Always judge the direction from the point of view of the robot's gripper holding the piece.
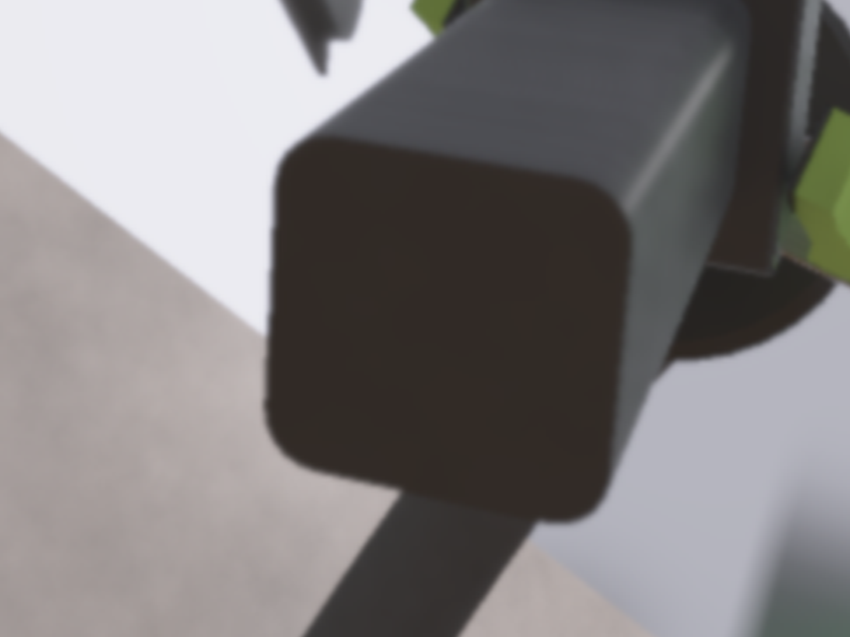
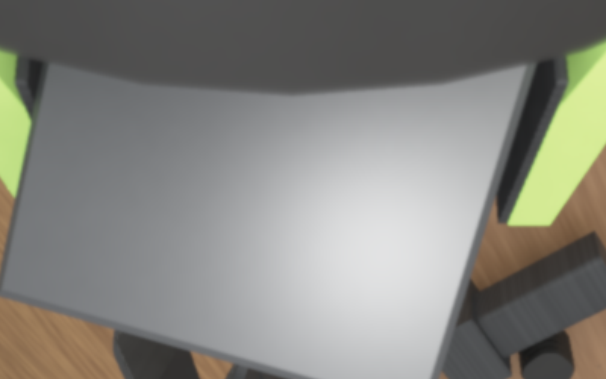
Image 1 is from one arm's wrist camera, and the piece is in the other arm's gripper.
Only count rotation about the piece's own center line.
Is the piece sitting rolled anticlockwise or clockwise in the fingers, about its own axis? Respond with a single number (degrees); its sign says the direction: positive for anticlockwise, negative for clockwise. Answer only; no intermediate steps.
-15.4
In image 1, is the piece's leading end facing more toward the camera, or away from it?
toward
